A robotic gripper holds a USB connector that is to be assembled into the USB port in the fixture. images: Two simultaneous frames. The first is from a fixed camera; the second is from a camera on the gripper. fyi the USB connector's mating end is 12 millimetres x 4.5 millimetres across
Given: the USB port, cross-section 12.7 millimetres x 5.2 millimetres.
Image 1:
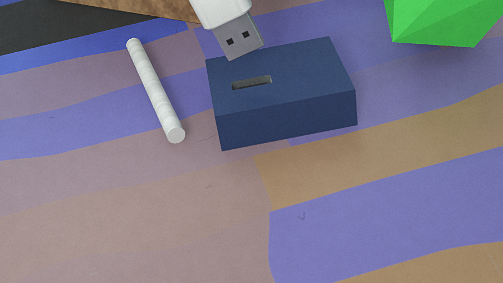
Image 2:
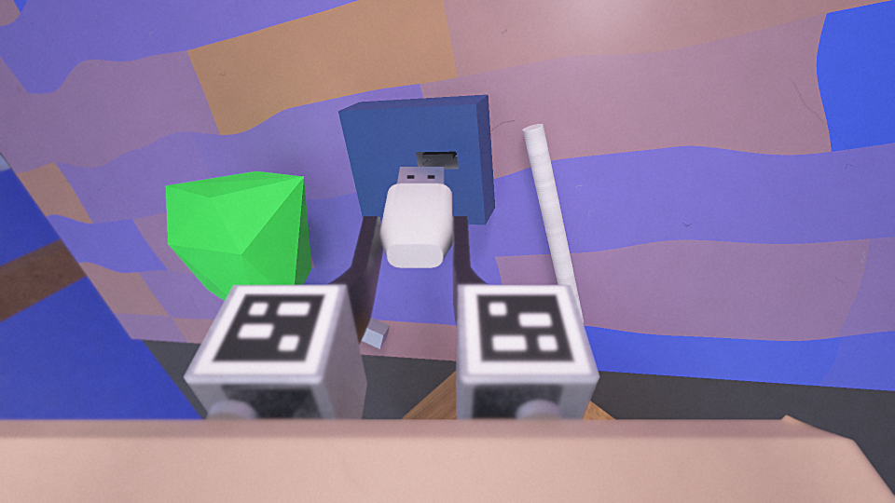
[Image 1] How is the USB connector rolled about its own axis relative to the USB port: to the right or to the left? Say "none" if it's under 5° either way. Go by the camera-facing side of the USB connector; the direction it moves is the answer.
left
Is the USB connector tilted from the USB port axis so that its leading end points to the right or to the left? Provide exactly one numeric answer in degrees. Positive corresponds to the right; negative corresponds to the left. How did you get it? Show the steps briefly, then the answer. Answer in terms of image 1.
Leading end at x=246, y=51
10 mm back along its center line: x=231, y=23
If it were straight, that would be at x=242, y=22
The difference has a component of 10.3 px to the left
At about 3.35 px/mm, that's 10.3 / 3.35 = 3.1 mm
Its tail end leans asin(3.1 / 10) = 18° that way, so its leading end points to the right
Answer: 18
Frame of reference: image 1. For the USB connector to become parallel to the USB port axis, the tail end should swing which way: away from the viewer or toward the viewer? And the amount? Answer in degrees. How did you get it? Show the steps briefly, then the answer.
If it were straight, the USB connector would be seen about 62° from end-on
It's seen about 73° from end-on
Its tail end leans 73 - 62 = 11° away from the viewer, so its leading end points toward the viewer
Answer: toward, 11°
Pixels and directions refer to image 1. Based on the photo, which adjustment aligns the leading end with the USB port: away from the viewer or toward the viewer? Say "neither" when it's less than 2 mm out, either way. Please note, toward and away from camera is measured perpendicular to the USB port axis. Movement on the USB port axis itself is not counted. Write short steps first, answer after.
Image 1: leading end at x=246, y=51, USB port at x=251, y=82
Image 2: leading end at x=422, y=173, USB port at x=436, y=160
Let g be the gap along the axis, d the offset away from image 1's camera, and s the offset to the right in image 1
s ≈ 0.2 mm
In image 1 it looks 9.5 mm out along the axis: 0.86 g + 0.51 d = 9.5
In image 2 it looks -0.2 mm across the axis (down is positive): 0.75 d - 0.67 s = -0.2
Solving: g = 11.1 mm, d = -0.1 mm
Answer: neither
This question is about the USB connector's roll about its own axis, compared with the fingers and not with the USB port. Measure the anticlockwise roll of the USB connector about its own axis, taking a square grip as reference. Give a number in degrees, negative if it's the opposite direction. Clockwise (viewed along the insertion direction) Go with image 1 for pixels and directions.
0
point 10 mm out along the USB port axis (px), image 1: x=246, y=54
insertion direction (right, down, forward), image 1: [0.14, 0.80, 0.58]
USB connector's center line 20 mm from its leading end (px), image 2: x=418, y=216
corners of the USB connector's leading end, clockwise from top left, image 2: x=399, y=166, x=444, y=166, x=444, y=180, x=400, y=180
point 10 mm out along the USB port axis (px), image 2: x=424, y=172
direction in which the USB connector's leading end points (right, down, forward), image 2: [0.00, -0.65, 0.76]
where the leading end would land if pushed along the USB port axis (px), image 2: x=436, y=160
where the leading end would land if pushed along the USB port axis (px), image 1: x=251, y=82
